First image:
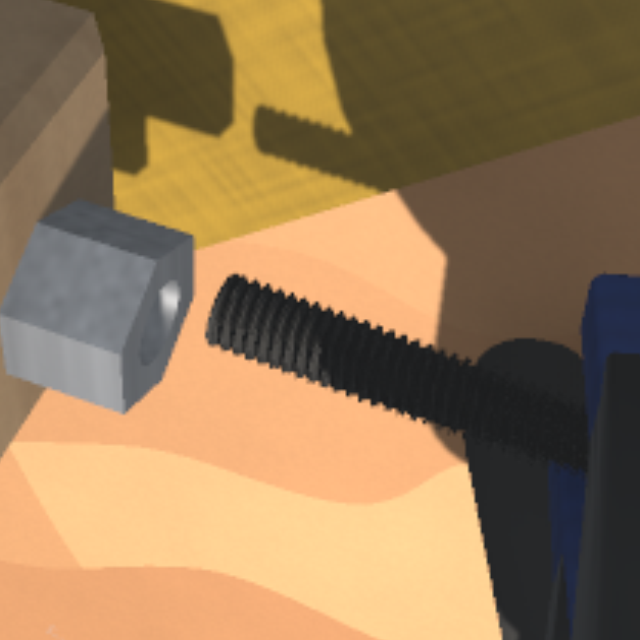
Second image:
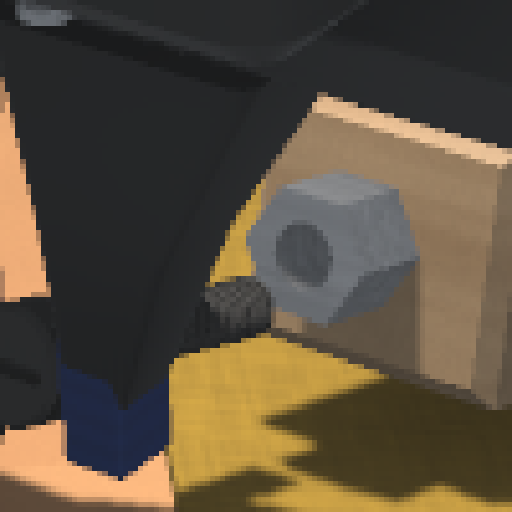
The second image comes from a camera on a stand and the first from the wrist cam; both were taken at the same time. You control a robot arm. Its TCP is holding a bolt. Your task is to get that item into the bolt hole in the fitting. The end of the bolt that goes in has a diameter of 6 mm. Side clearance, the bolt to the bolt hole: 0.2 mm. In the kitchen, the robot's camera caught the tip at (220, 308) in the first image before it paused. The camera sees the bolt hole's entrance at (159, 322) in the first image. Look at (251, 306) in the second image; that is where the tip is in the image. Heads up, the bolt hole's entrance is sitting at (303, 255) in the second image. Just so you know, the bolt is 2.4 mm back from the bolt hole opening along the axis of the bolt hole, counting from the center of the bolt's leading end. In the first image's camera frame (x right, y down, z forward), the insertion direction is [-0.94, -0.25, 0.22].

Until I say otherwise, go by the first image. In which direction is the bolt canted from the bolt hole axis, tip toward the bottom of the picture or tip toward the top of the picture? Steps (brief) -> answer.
Tip at (220, 308)
20 mm back along its center line: (464, 397)
If it were straight, that would be at (467, 388)
The difference has a component of 9.3 px toward the bottom of the picture
At about 13.87 px/mm, that's 9.3 / 13.87 = 0.7 mm
Its rear end leans asin(0.7 / 20) = 2° that way, so its tip points toward the top of the picture
Final answer: Up

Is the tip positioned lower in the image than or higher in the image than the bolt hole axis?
Higher

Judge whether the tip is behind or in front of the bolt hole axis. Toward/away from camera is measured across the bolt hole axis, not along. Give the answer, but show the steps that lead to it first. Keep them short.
The first image: tip at (220, 308), bolt hole at (159, 322)
The second image: tip at (251, 306), bolt hole at (303, 255)
Let g be the gap along the axis, d the offset away from the first image's camera, and s the offset downward in the first image
s ≈ -2.4 mm
In the first image it looks 4.1 mm out along the axis: 0.96 g + 0.29 d = 4.1
In the second image it looks 6.0 mm out along the axis: 0.59 g + 0.8 d + 0.1 s = 6.0
Solving: g = 2.5 mm, d = 6.0 mm
Final answer: Behind
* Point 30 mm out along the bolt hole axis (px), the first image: (554, 454)
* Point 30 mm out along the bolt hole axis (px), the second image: (112, 312)
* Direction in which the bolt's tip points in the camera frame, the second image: [0.60, -0.08, 0.79]
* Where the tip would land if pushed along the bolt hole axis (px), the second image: (266, 301)
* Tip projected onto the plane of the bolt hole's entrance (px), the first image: (192, 298)

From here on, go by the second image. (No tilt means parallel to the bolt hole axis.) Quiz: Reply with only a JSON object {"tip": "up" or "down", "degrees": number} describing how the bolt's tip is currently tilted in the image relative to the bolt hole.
{"tip": "down", "degrees": 2}

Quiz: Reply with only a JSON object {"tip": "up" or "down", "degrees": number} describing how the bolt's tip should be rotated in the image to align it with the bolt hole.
{"tip": "up", "degrees": 2}
